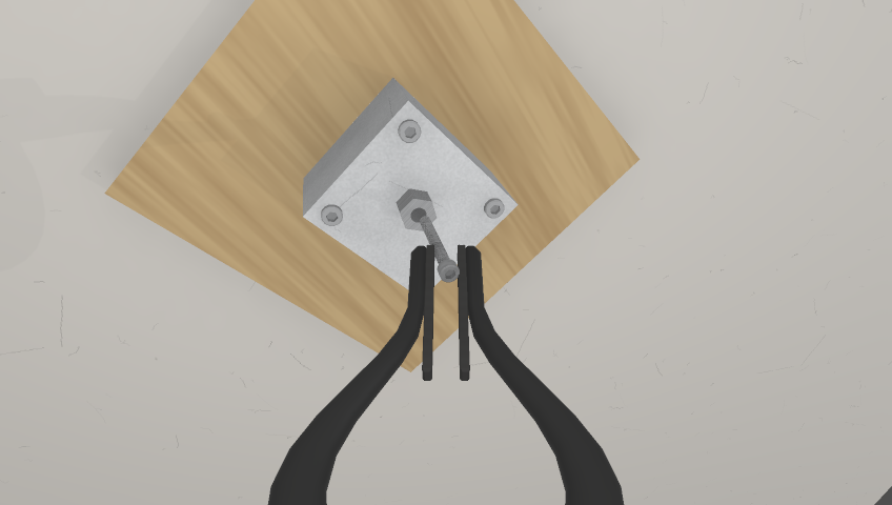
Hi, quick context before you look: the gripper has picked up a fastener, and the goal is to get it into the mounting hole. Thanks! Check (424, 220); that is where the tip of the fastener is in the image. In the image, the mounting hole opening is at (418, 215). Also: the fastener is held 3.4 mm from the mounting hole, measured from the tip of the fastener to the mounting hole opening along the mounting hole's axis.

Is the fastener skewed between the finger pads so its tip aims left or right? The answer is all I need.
left
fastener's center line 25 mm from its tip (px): (447, 269)
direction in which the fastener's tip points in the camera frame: [-0.24, -0.49, 0.83]
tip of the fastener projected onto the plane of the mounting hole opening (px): (422, 215)
